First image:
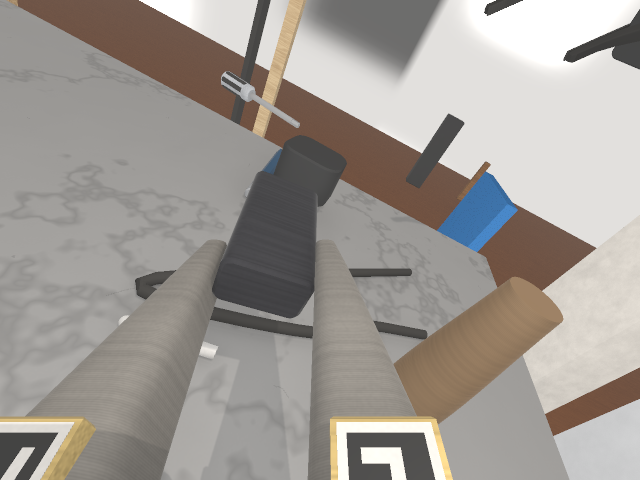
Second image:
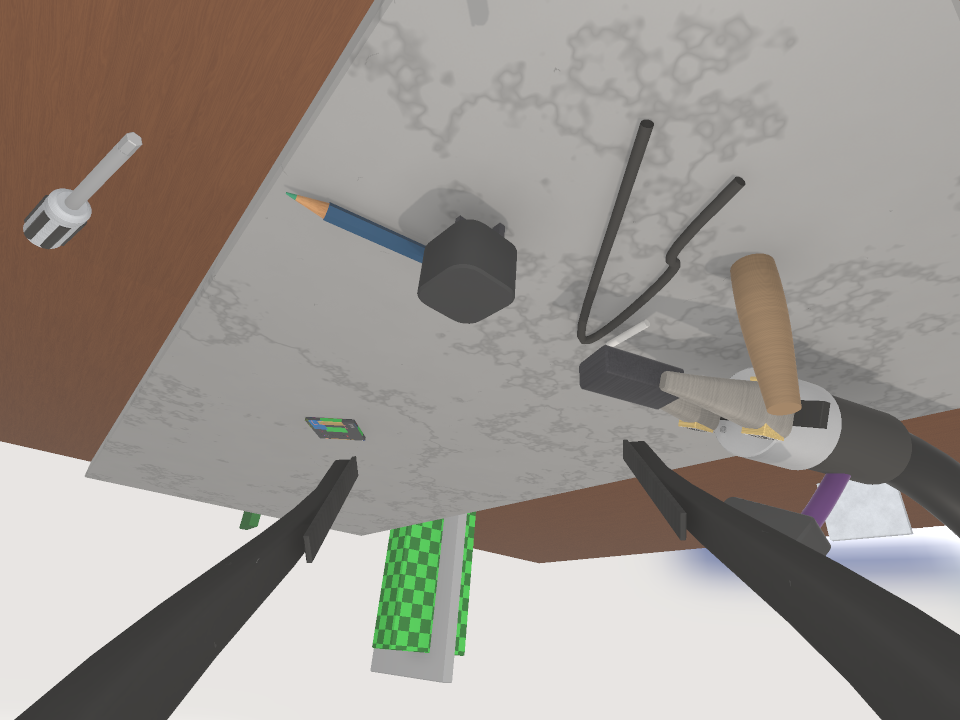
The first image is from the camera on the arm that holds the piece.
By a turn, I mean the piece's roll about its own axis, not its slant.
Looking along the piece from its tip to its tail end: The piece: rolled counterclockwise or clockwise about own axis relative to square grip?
Counterclockwise
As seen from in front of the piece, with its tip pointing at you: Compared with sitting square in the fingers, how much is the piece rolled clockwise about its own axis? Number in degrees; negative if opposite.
-24.5
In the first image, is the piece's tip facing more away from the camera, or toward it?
Away
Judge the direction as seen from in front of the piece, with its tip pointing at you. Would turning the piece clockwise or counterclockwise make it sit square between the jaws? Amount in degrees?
24.5 degrees clockwise
